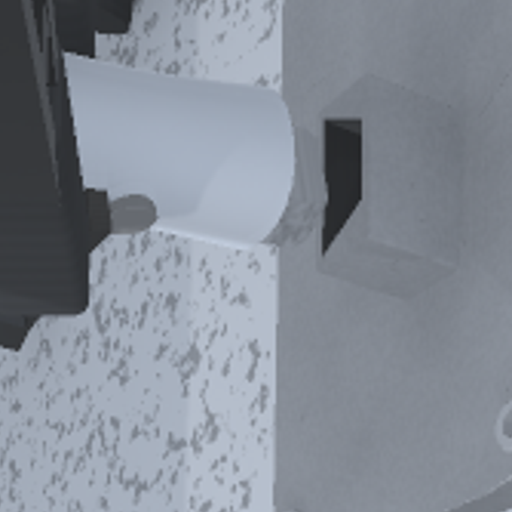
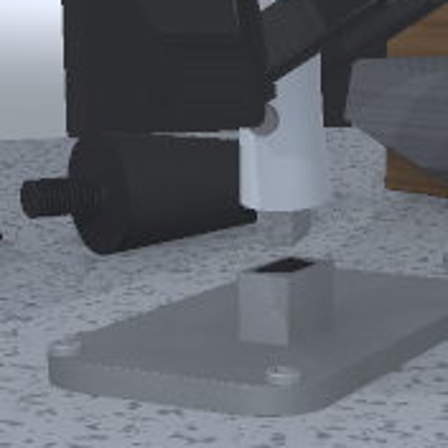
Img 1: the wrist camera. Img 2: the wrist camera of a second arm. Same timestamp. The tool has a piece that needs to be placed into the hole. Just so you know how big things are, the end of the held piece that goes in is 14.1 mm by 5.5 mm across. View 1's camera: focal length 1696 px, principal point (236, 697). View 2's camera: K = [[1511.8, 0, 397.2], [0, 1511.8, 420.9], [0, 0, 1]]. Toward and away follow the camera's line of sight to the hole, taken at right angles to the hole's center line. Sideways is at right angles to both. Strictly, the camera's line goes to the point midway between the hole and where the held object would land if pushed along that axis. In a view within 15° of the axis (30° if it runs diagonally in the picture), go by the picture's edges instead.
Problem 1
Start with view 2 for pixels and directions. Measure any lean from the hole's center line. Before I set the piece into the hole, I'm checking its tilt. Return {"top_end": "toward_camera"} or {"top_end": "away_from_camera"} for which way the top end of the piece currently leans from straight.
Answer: {"top_end": "toward_camera"}
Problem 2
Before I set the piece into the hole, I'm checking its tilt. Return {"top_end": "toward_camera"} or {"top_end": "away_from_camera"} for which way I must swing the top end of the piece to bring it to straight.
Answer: {"top_end": "away_from_camera"}
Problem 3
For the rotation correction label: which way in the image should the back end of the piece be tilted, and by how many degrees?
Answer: Right, 4°
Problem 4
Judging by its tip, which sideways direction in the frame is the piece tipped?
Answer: Right
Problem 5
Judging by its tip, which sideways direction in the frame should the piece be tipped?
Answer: Left
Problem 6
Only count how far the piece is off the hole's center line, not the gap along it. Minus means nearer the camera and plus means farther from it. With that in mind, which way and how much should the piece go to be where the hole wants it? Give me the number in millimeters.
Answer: +4.4 mm
